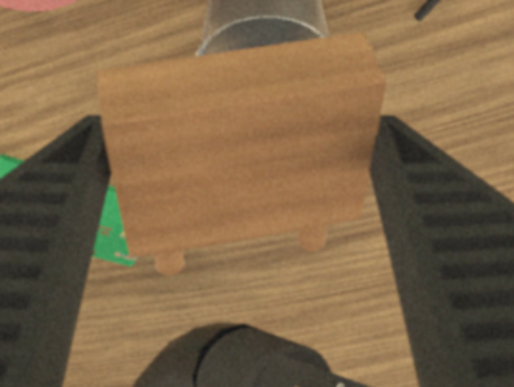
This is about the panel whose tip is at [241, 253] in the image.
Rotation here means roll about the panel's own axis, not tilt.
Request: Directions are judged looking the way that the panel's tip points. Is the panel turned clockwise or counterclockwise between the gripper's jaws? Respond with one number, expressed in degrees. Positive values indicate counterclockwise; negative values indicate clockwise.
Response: 11.3
